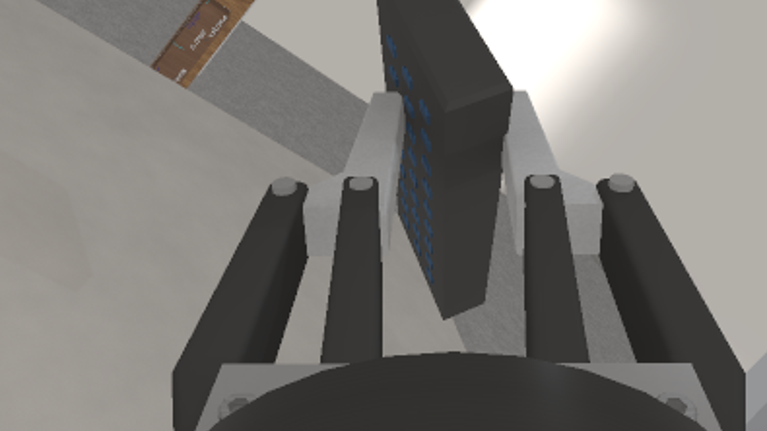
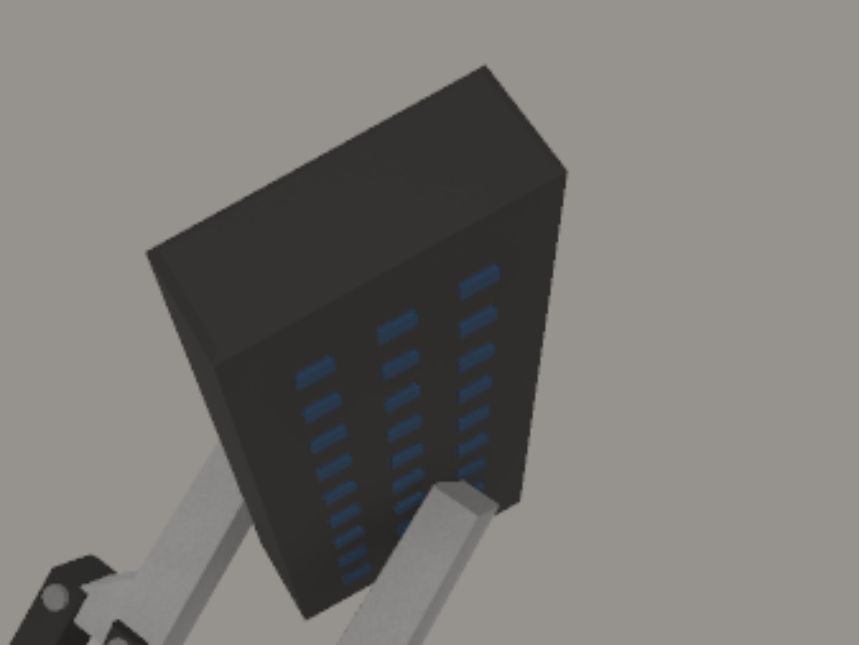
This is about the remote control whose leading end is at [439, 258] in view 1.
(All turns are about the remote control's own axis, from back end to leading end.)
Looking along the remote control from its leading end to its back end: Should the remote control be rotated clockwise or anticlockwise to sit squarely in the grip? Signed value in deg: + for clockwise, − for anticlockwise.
-23

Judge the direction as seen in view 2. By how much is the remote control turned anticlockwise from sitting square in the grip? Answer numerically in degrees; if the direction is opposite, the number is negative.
-23

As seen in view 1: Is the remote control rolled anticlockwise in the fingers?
yes

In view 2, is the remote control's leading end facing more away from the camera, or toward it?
toward

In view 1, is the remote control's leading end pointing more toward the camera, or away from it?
away

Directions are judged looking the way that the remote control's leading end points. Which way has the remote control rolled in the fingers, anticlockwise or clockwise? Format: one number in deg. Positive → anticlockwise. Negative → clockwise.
23
